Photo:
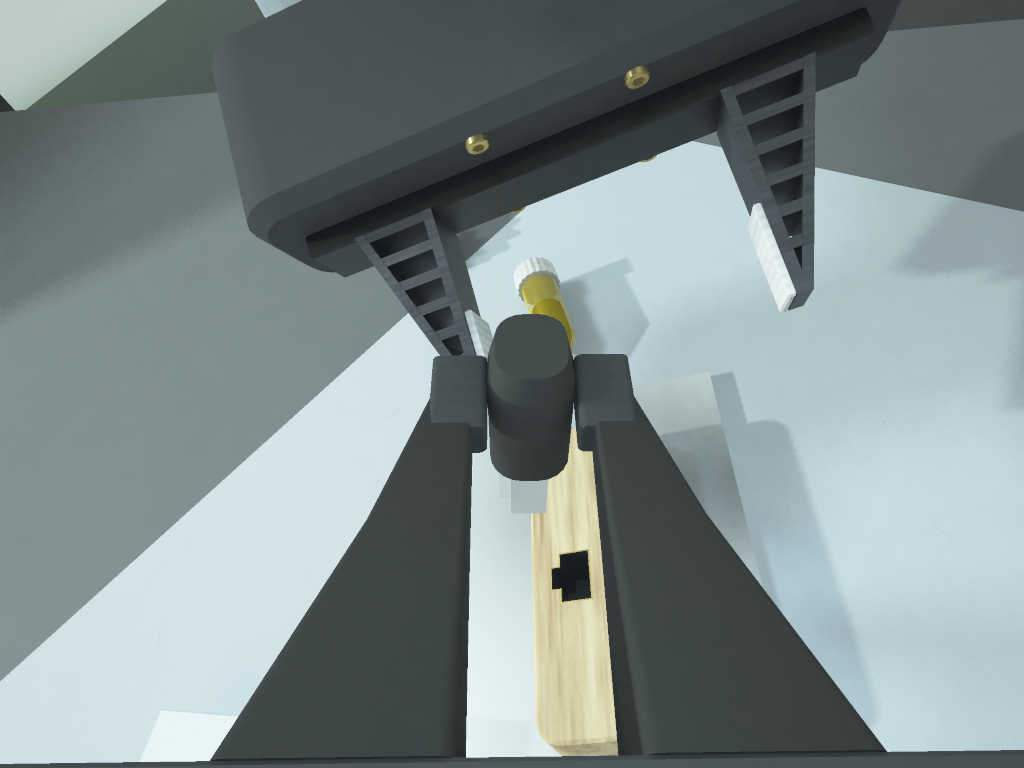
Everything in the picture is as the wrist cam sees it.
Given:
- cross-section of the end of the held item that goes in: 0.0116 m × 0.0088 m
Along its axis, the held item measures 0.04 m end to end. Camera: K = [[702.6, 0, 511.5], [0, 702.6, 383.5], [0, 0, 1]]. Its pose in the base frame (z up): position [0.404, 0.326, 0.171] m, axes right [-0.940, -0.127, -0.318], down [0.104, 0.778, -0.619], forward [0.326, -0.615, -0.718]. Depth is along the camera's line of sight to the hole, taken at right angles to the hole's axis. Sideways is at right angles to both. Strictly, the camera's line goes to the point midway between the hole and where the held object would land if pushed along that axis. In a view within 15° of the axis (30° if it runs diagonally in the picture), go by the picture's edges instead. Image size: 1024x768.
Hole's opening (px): (575, 575)
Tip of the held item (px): (527, 488)
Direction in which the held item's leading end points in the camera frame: [0.00, 0.65, 0.76]
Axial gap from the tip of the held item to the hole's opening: 40 mm
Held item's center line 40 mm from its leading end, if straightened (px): (449, 355)
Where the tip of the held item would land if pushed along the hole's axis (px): (578, 574)
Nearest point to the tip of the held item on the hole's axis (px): (523, 490)

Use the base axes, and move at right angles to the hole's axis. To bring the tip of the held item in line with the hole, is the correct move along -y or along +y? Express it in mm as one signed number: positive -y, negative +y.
0

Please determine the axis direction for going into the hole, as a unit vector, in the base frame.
[0.00, 0.00, -1.00]

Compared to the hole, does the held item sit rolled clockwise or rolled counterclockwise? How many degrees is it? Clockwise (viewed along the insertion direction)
Counterclockwise, 1 deg

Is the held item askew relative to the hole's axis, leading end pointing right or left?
Left

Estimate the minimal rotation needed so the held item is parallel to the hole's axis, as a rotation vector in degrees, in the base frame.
[-3, 18, 0]
